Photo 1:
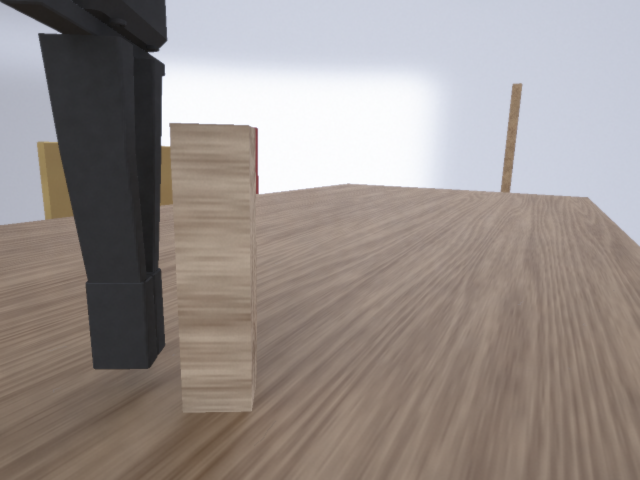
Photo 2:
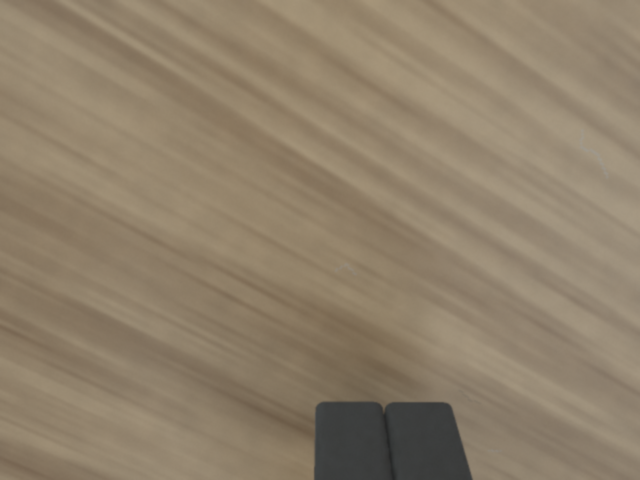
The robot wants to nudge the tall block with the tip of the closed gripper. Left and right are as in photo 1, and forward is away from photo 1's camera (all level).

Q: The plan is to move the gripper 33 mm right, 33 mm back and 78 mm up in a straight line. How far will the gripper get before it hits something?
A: About 45 mm
